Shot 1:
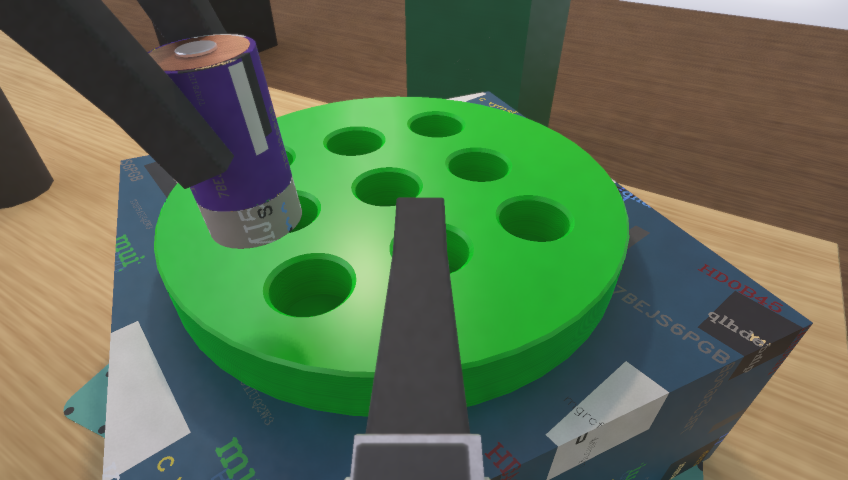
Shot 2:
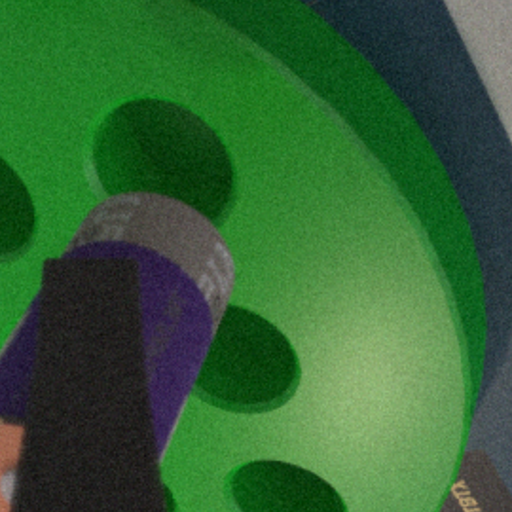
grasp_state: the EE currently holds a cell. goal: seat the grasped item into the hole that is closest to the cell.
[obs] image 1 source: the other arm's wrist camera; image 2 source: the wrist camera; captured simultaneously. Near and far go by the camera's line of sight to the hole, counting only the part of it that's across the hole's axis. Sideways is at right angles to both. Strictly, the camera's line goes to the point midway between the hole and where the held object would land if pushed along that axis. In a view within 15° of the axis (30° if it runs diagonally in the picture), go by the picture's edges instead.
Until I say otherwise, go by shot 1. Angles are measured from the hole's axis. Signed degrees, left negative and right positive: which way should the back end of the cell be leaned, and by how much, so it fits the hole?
+4°
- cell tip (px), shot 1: [257, 220]
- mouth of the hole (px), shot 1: [310, 282]
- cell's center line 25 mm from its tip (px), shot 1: [235, 160]
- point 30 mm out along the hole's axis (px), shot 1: [298, 226]
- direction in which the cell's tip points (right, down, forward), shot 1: [0.06, 0.77, 0.63]
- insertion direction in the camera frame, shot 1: [0.00, 0.77, 0.63]
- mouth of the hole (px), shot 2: [157, 173]
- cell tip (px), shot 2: [154, 263]
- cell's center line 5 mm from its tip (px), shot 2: [146, 277]
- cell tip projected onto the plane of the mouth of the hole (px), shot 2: [214, 169]
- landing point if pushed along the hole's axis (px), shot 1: [276, 290]
